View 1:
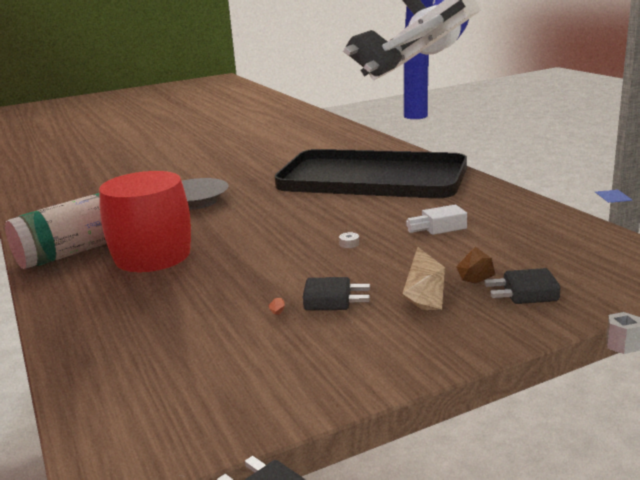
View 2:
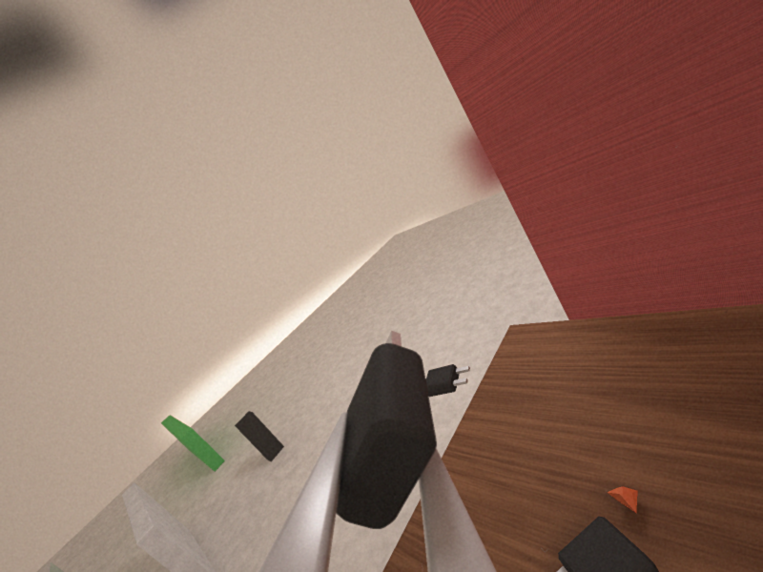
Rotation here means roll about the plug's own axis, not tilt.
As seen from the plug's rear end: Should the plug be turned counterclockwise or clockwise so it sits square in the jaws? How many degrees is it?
Counterclockwise, 21 degrees
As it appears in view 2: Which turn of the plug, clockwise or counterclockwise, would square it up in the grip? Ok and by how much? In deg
Counterclockwise, 21 degrees
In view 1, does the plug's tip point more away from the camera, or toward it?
Toward
